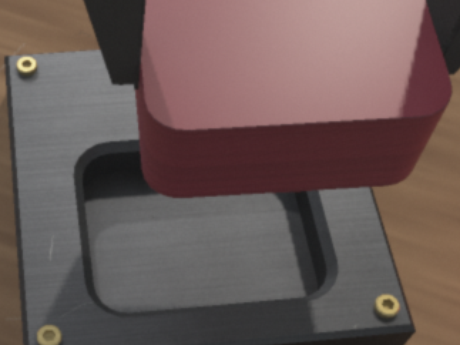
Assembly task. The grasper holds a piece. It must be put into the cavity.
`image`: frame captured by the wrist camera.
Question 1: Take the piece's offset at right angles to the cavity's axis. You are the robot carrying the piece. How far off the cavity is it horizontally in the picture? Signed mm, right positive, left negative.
+7 mm
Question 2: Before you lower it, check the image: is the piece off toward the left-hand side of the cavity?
No
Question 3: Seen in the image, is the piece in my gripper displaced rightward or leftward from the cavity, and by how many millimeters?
Rightward, 7 mm
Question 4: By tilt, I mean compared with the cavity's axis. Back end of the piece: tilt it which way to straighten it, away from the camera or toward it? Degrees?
Away from the camera, 2°
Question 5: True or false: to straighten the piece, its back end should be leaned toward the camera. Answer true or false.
false
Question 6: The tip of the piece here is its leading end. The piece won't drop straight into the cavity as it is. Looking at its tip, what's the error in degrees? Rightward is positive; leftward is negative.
+2°
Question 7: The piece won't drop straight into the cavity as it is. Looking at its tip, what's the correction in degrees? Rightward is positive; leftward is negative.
-2°
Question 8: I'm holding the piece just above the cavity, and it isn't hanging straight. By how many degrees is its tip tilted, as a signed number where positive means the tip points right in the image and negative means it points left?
2°
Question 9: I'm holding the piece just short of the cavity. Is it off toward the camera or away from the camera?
It's off away from the camera.
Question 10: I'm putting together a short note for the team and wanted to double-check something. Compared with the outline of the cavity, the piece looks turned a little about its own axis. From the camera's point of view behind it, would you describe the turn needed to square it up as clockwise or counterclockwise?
Counterclockwise
